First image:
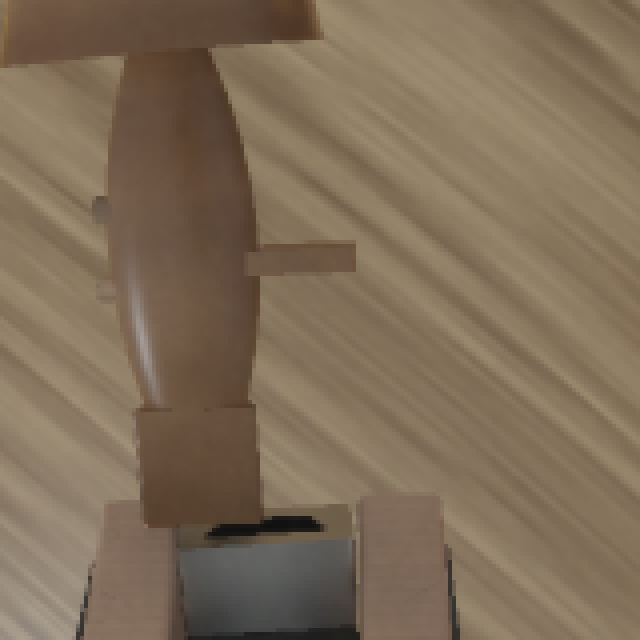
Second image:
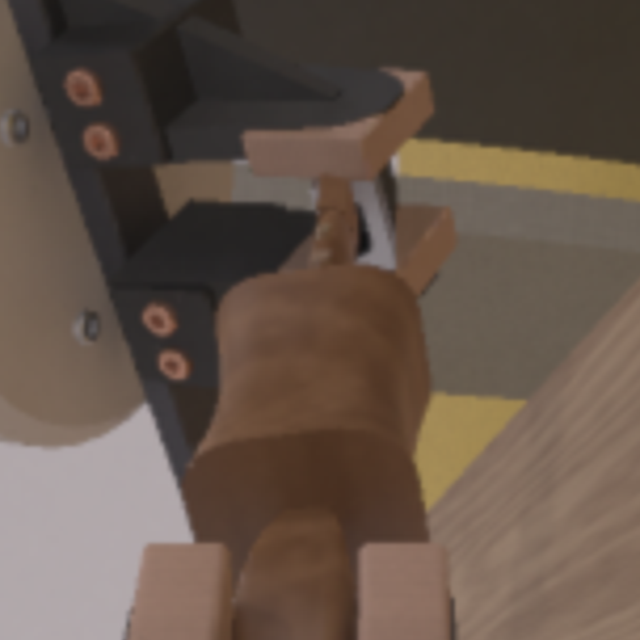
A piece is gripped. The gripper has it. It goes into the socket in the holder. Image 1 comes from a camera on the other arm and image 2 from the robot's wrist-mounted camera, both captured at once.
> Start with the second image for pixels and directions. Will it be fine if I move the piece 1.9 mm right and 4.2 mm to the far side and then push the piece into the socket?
Not yet. Turn the piece 5° counterclockwise, as seen from its back end. Then make that move, and guide it straight in.
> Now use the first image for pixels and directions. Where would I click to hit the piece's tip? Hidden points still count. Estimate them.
(205, 517)
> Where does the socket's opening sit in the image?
(265, 525)
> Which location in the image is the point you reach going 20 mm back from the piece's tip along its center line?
(184, 267)
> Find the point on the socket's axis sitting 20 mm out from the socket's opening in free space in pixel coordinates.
(247, 276)
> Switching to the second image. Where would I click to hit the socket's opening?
(353, 229)
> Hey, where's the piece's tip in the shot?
(340, 203)
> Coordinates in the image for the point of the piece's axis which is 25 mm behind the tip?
(330, 303)
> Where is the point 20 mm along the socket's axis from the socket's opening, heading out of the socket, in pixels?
(347, 308)
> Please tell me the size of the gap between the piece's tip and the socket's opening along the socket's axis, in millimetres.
1.2
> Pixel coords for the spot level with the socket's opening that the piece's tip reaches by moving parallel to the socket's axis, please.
(340, 199)
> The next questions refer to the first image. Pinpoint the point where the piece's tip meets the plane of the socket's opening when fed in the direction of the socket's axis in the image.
(207, 531)
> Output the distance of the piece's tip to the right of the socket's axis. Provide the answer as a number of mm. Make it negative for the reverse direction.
-4.6
